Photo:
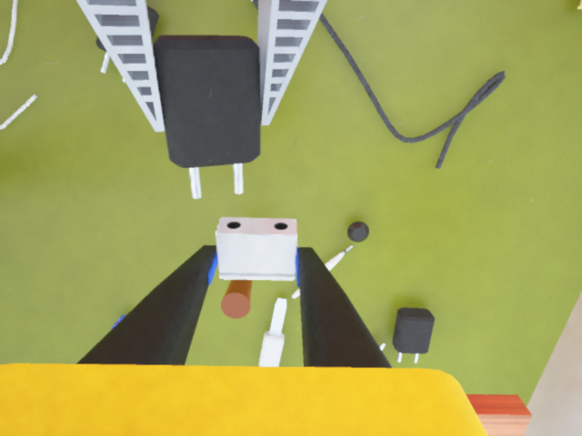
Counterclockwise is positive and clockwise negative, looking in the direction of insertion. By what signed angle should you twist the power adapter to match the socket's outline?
-17°
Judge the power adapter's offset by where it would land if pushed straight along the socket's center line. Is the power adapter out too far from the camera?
Yes
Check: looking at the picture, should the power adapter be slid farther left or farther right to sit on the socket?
Farther right
